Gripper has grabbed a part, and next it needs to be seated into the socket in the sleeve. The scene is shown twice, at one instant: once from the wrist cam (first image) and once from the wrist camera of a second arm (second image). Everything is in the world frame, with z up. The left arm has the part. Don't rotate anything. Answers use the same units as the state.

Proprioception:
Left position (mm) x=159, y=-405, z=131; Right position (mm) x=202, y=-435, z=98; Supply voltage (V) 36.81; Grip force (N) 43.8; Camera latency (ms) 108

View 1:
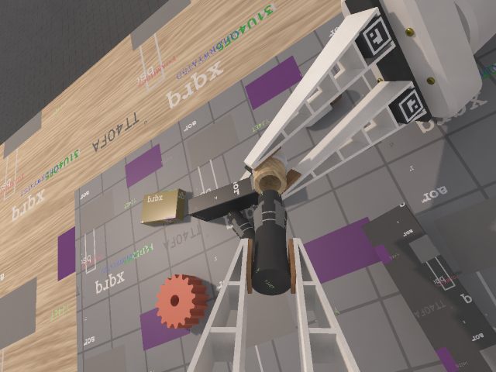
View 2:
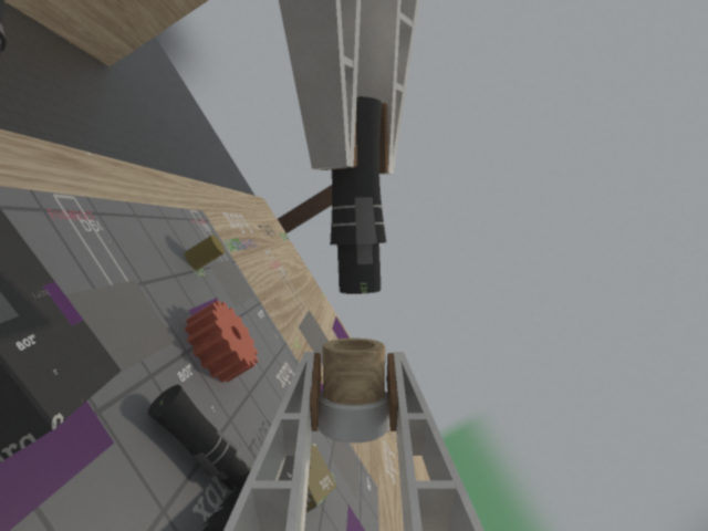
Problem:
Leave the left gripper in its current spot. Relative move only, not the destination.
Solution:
x=0, y=0, z=0
